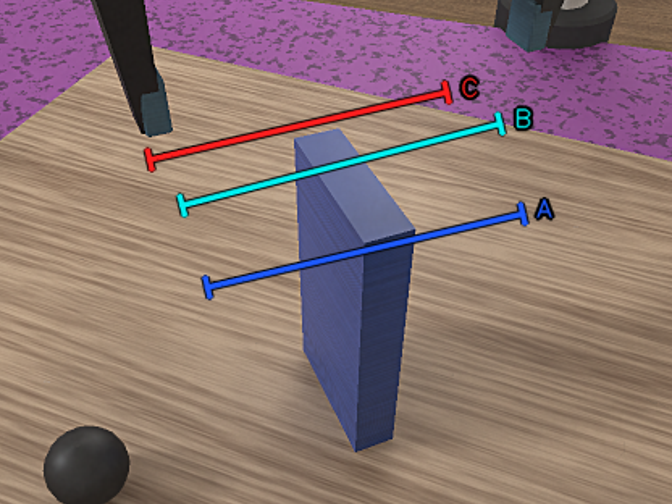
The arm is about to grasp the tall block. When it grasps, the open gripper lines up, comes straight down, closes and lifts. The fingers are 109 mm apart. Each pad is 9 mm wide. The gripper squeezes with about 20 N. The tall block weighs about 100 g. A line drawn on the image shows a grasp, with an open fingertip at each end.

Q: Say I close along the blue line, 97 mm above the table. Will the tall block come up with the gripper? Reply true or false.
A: true
